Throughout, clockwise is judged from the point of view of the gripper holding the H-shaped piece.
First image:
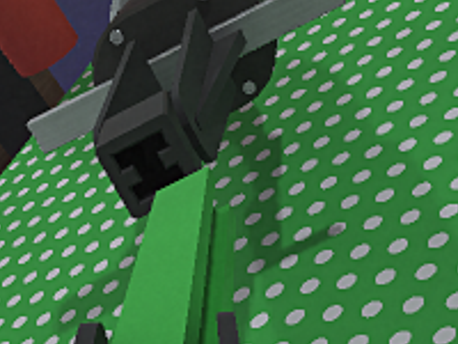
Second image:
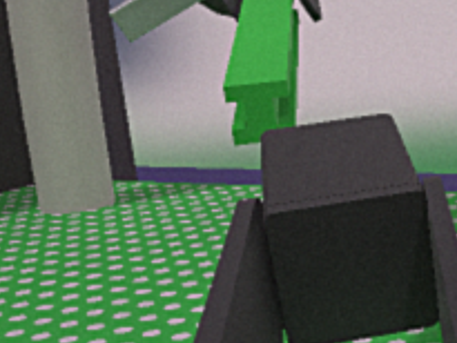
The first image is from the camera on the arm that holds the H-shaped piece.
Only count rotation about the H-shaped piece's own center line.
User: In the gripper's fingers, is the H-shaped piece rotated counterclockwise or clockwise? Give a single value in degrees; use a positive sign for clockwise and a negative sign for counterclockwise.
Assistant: -24
